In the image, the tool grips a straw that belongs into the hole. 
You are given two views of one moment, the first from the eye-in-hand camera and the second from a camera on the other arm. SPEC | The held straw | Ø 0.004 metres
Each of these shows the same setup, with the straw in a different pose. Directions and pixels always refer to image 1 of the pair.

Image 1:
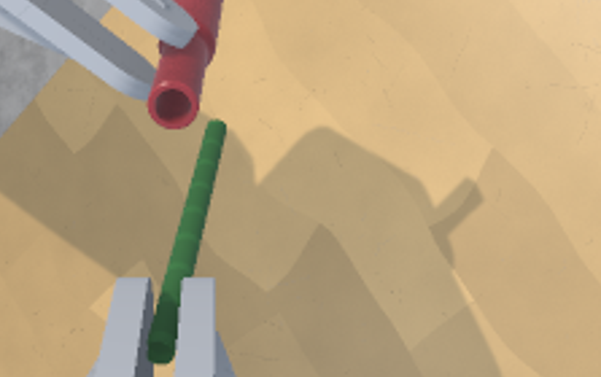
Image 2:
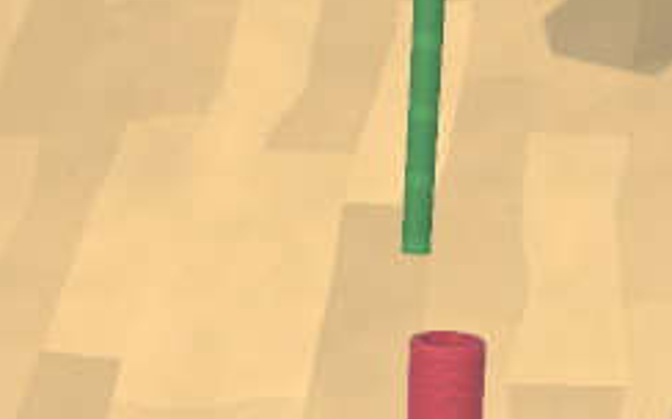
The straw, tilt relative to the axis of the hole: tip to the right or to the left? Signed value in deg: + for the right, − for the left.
3

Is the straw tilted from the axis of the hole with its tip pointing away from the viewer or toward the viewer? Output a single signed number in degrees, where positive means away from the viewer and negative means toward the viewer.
-1

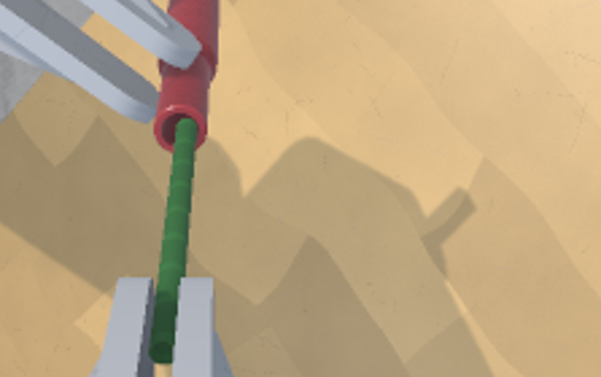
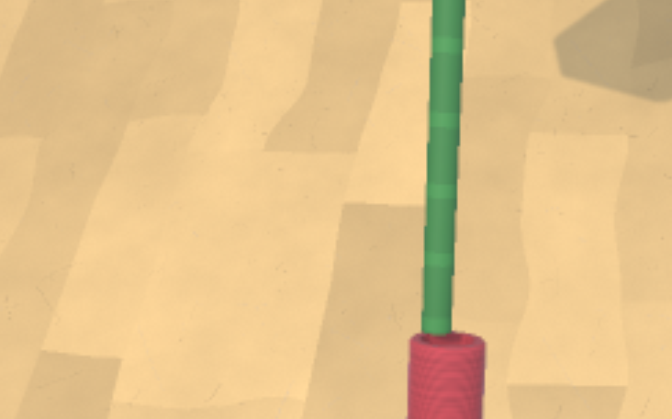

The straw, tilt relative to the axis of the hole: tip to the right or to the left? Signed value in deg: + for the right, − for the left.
0

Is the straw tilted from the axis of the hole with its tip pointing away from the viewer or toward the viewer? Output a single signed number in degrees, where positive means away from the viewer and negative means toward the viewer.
0

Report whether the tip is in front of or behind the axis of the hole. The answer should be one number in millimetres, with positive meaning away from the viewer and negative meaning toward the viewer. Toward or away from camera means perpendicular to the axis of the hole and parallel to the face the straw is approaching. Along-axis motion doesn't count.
-1.2

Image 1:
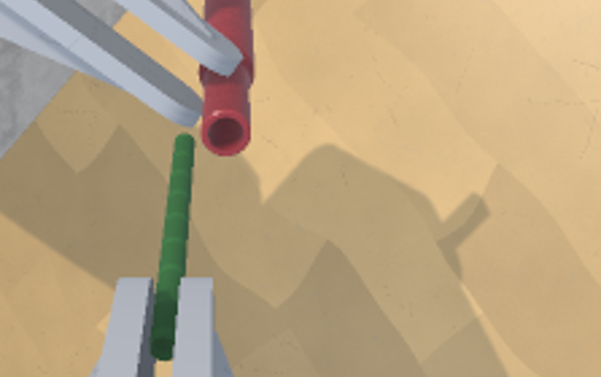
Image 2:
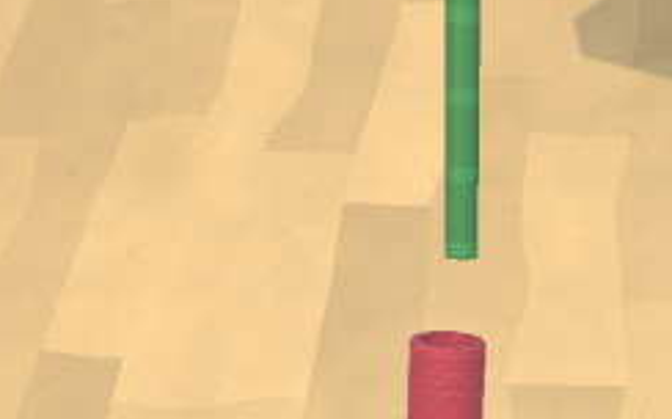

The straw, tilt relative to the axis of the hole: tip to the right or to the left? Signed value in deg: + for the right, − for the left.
0

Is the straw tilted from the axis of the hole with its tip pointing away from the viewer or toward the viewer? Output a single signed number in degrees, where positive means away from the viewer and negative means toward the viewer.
2

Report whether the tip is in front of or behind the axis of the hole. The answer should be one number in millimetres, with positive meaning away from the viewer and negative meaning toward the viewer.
-3.1

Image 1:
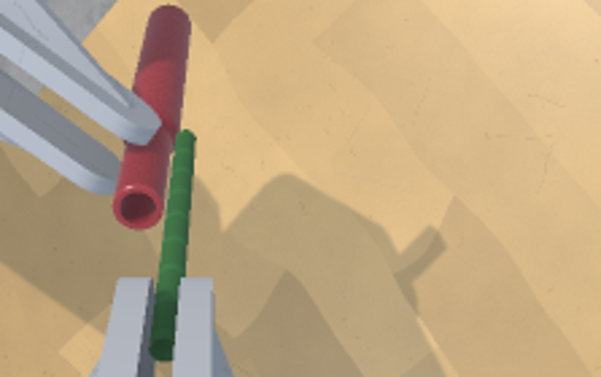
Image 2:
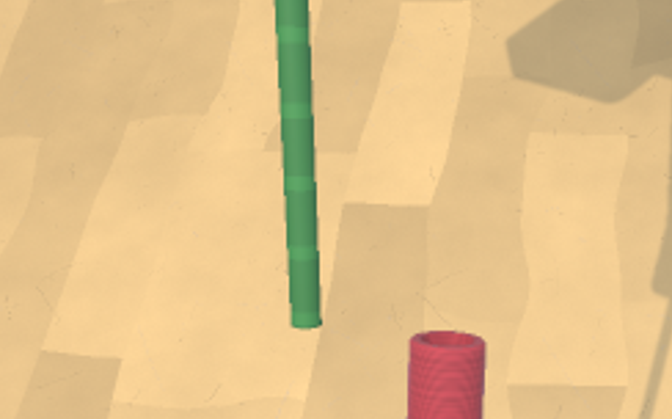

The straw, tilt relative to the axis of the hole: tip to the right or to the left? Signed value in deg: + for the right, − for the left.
0

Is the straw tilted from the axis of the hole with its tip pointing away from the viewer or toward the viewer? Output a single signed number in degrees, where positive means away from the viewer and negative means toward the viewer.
2

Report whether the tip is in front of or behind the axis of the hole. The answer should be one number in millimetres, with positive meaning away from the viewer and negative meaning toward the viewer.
-17.3

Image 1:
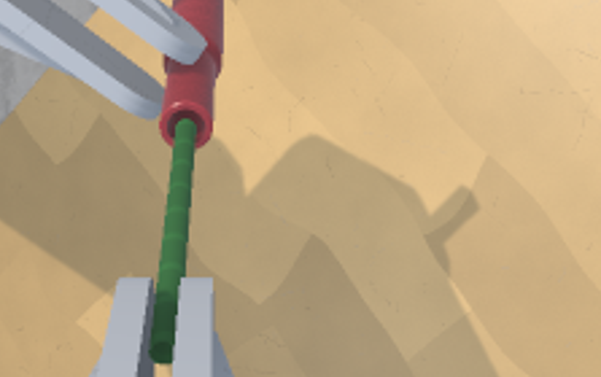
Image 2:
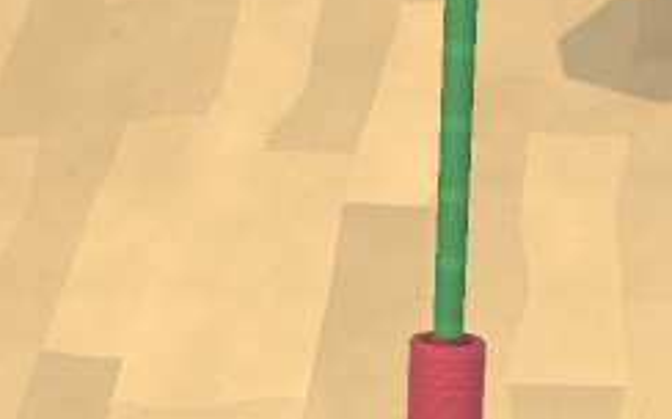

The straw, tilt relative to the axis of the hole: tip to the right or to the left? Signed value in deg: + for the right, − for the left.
0

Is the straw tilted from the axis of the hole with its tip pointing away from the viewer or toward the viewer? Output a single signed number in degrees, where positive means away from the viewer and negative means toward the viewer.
0

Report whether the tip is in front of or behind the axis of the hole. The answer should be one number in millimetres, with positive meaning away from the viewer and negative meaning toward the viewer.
0.0
